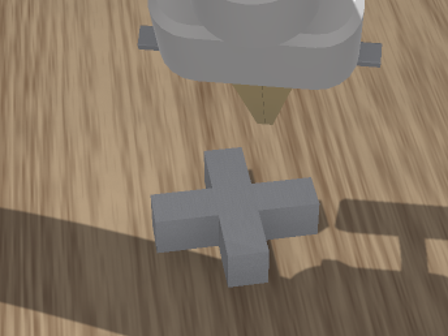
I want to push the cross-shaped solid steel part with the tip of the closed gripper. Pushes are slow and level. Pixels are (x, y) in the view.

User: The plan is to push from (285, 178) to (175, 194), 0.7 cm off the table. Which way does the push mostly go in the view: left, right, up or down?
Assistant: left

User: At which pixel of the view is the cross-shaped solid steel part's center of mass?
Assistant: (235, 214)

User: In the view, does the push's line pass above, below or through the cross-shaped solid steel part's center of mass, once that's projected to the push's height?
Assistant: Above it

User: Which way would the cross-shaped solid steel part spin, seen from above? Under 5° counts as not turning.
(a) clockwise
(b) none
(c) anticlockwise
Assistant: c
